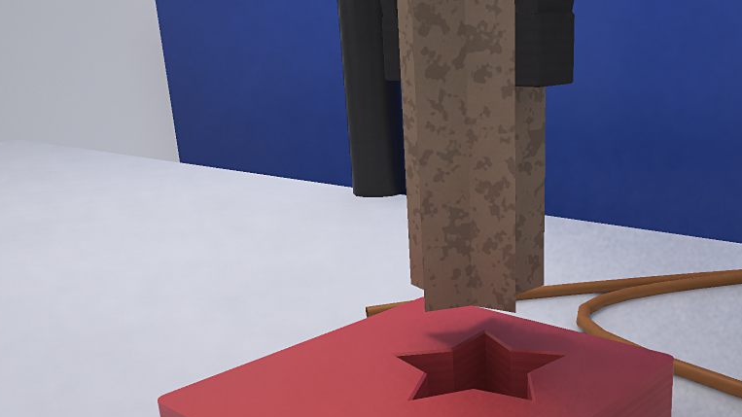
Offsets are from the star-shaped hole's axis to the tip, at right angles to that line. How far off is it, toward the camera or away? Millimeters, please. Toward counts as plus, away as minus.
-19.4 mm
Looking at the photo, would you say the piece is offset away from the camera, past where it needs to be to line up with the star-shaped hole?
Yes
